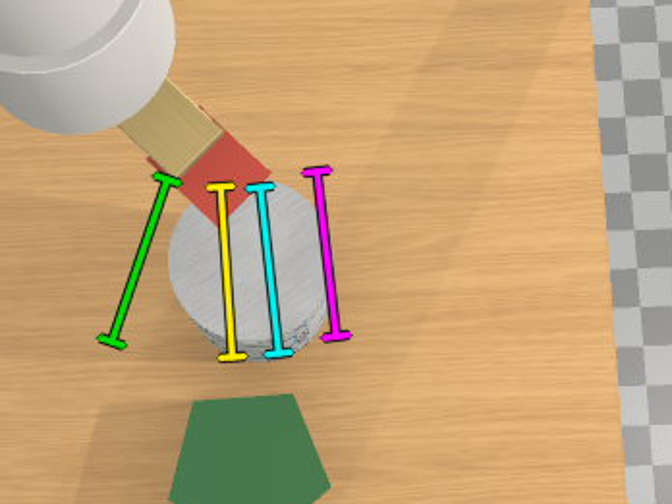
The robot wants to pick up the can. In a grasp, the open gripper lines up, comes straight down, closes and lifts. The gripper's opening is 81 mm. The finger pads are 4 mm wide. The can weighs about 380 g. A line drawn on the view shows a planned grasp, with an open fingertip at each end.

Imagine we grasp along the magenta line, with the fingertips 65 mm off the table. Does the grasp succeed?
No.
